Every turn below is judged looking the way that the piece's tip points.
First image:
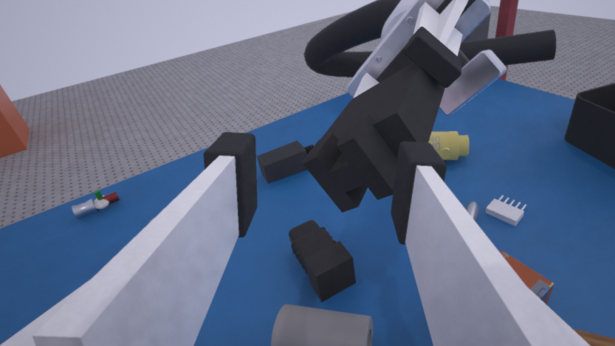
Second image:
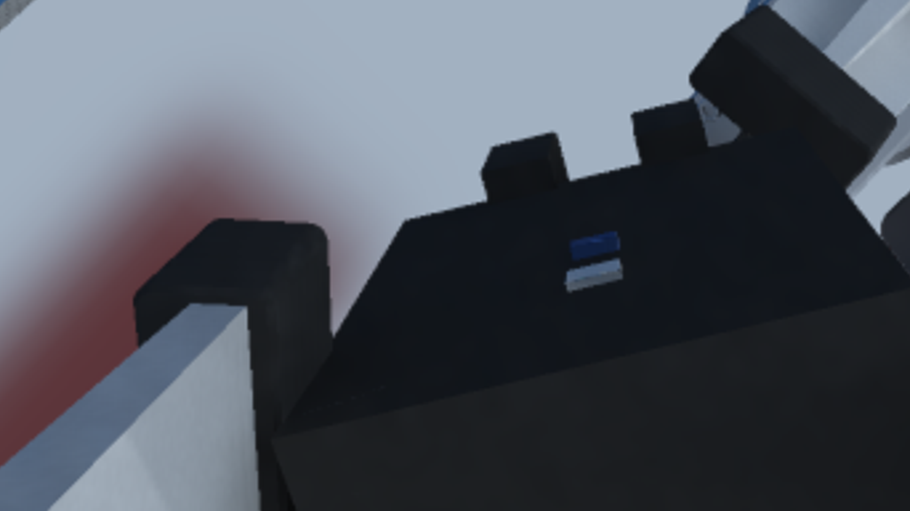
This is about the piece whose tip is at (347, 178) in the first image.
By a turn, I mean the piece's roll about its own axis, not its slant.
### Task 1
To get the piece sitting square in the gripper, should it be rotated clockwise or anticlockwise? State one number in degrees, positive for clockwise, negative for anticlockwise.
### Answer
16

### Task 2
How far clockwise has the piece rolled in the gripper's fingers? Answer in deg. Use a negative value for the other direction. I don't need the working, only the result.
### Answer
-16

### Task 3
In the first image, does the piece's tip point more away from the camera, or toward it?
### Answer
toward

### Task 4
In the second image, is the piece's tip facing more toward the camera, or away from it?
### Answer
away
